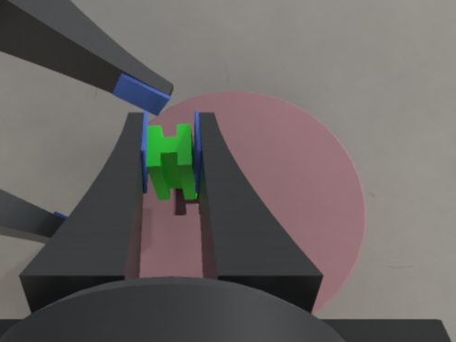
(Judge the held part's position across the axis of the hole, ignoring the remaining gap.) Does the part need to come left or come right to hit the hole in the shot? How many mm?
Right, 3.9 mm

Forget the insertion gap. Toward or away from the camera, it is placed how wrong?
Too far away from the camera

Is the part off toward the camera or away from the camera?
away from the camera
